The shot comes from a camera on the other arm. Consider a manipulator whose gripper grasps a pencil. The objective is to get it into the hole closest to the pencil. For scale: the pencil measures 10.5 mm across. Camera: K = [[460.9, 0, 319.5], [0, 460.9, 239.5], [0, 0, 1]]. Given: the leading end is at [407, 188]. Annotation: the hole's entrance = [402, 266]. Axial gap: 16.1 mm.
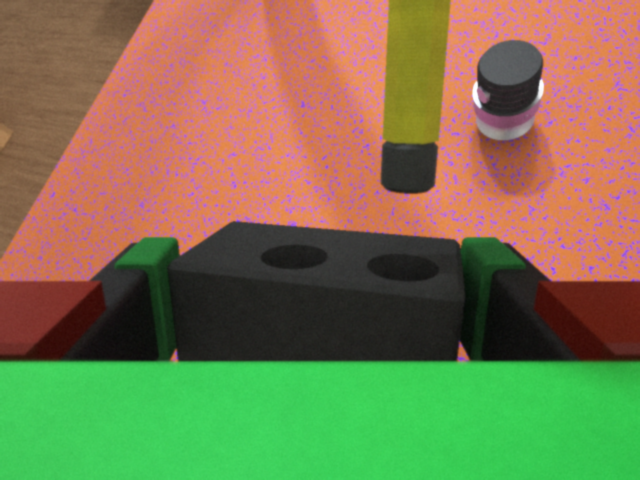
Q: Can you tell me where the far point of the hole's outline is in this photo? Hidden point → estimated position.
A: [403, 254]

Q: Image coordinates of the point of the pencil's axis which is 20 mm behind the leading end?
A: [414, 80]

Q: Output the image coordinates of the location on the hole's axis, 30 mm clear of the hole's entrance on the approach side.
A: [412, 115]

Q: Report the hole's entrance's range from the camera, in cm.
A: 9.6 cm

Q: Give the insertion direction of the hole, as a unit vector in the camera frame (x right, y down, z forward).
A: [0.00, 0.94, 0.33]

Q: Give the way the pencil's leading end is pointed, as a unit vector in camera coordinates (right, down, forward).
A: [0.00, 0.94, 0.33]

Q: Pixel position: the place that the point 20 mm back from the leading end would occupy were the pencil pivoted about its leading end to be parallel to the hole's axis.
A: [414, 80]

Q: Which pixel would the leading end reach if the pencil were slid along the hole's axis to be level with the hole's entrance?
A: [402, 265]

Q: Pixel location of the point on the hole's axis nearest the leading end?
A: [407, 189]
